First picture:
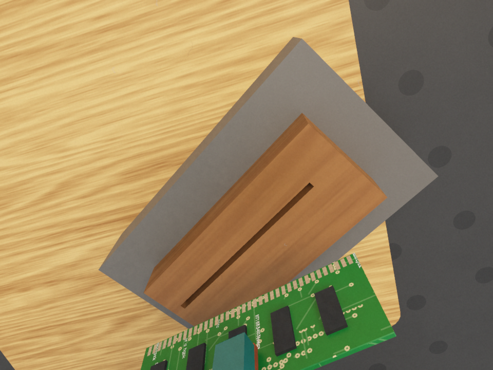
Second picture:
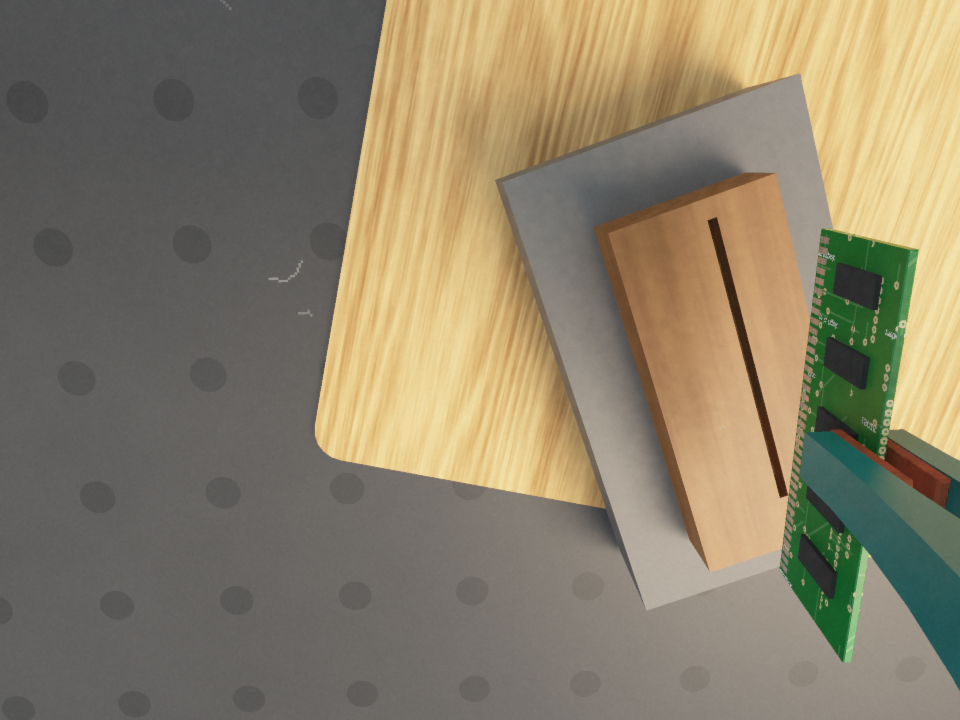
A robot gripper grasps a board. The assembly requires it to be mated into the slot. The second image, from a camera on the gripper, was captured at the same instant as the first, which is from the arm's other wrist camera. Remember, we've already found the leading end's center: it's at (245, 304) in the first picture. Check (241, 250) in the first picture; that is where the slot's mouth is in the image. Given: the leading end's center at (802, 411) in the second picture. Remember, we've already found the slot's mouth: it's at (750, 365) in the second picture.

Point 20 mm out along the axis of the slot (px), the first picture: (240, 283)
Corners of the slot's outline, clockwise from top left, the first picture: (181, 304), (307, 184), (312, 188), (186, 307)
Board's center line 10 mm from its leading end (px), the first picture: (246, 329)
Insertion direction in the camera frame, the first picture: [0.02, -0.39, 0.92]
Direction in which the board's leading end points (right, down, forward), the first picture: [-0.03, -0.43, 0.90]
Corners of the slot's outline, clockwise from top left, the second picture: (708, 224), (717, 220), (787, 492), (779, 495)
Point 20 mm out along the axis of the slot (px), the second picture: (786, 390)
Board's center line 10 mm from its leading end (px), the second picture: (823, 429)
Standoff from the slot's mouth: 30.0 mm
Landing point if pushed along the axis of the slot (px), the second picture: (744, 371)
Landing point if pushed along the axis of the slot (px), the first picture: (246, 251)

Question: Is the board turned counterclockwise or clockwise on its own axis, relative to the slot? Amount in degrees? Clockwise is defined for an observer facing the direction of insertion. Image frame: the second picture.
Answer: Clockwise, 19 degrees

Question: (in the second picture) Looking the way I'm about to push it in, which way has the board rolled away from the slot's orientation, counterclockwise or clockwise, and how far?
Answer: Clockwise, 19°.

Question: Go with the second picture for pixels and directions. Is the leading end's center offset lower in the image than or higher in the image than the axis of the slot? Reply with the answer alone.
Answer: Lower

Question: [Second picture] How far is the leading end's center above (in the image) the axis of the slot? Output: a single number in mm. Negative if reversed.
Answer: -1.6

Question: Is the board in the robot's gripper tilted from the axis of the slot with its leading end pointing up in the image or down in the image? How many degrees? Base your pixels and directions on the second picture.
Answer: Up, 1 degree

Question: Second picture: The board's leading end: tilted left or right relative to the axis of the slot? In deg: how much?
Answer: Right, 3 degrees
